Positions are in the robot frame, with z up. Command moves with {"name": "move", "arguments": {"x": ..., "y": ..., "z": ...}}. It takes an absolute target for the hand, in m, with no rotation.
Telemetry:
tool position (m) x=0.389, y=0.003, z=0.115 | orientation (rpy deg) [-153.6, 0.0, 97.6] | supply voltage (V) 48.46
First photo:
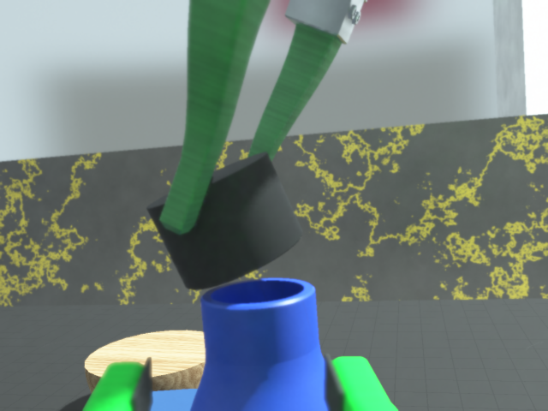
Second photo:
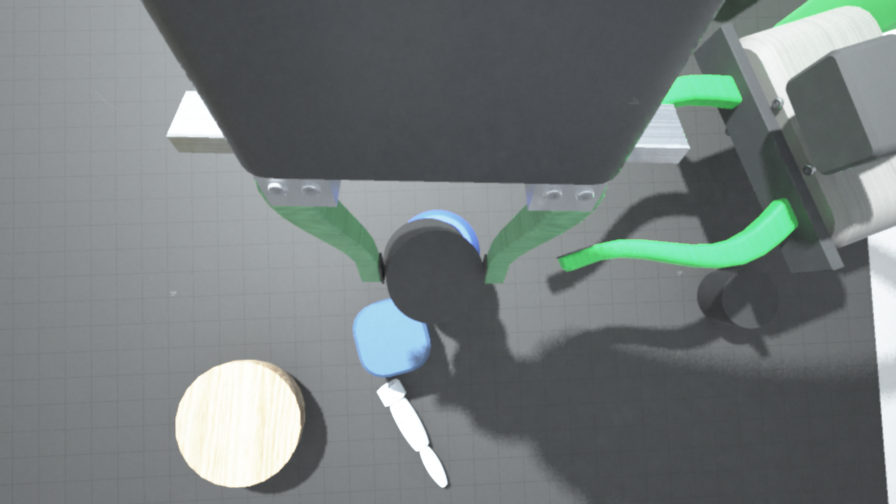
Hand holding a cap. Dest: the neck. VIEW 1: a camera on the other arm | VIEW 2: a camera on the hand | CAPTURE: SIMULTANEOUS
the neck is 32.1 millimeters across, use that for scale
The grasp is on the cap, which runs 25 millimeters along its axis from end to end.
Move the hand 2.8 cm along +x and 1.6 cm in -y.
{"name": "move", "arguments": {"x": 0.417, "y": -0.013, "z": 0.115}}

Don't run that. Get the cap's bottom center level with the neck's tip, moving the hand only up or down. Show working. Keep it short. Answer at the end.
Now at x=0.389, y=0.003, z=0.115
Move by x=0.000, y=0.000, z=-0.009
x: 0.389 + 0.000 = 0.389
y: 0.003 + 0.000 = 0.003
z: 0.115 - 0.009 = 0.106
So: {"name": "move", "arguments": {"x": 0.389, "y": 0.003, "z": 0.106}}
